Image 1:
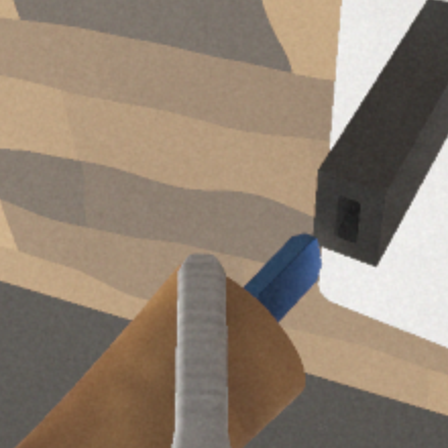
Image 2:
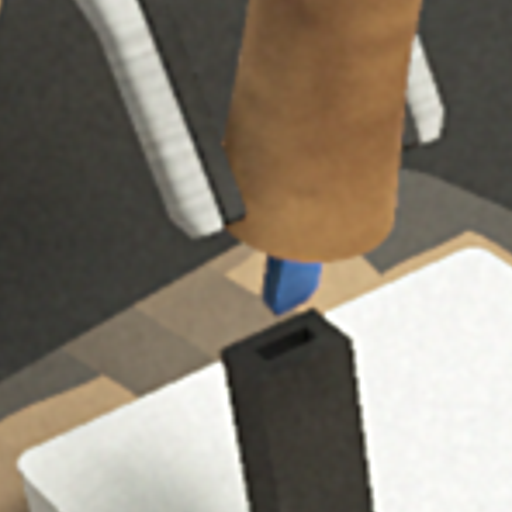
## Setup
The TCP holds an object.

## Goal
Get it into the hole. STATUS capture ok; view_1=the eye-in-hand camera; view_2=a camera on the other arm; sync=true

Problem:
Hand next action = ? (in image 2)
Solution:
Swing the object's tail end 13 degrees left and 9 degrees away from the camera, pivoting on its tip. Turn it 10 degrees clockwise, as seen from its tail end. Move the object 0.7 mm left and 1.2 mm away from the camera. Then guide it straight in.
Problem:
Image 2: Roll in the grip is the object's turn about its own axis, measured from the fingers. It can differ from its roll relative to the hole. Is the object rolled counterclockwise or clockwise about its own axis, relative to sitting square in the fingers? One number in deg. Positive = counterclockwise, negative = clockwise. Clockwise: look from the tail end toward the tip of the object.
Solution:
9
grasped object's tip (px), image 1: [313, 249]
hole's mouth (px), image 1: [347, 219]
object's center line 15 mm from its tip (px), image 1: [215, 352]
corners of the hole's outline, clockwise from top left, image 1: [338, 194], [361, 202], [356, 244], [334, 236]
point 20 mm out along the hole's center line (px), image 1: [263, 362]
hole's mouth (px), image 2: [286, 343]
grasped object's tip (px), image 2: [287, 304]
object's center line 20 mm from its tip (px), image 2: [315, 128]
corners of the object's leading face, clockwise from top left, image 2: [266, 308], [298, 291], [309, 300], [277, 317]
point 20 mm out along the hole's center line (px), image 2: [257, 158]
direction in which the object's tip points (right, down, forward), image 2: [-0.21, 0.70, 0.68]
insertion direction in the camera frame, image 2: [0.04, 0.79, 0.62]
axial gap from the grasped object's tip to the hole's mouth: 5.2 mm
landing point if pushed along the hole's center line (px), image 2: [294, 350]
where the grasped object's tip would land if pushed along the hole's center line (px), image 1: [334, 215]
